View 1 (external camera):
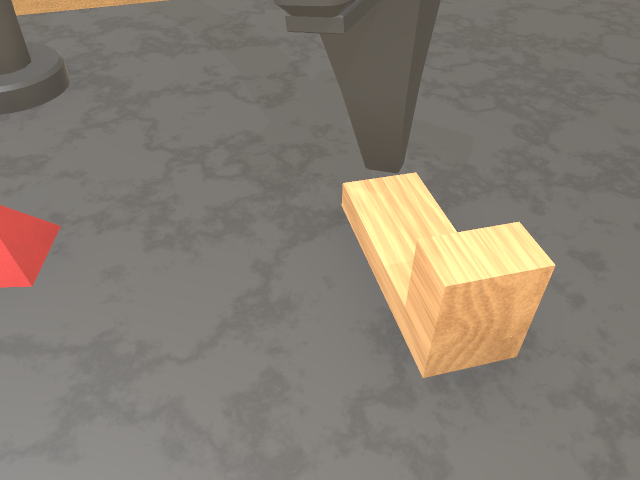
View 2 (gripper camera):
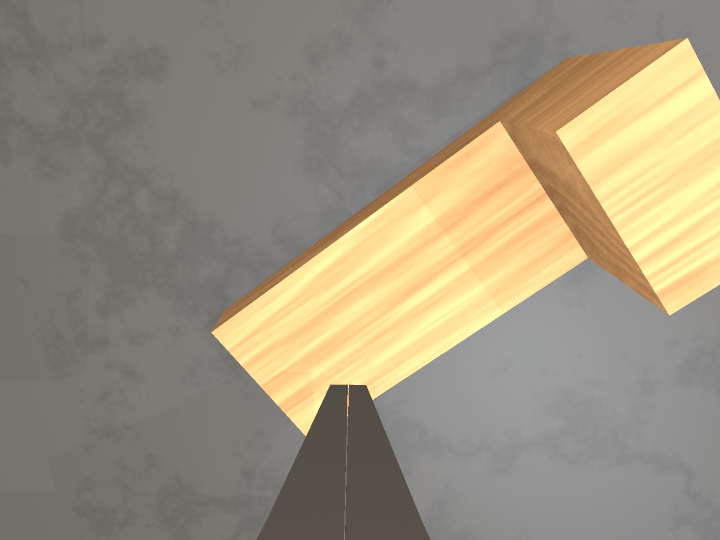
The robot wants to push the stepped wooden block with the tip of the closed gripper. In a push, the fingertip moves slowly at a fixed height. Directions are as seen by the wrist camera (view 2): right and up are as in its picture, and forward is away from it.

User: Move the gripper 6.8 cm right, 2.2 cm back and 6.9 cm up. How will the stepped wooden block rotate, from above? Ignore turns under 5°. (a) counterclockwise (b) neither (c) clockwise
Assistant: b
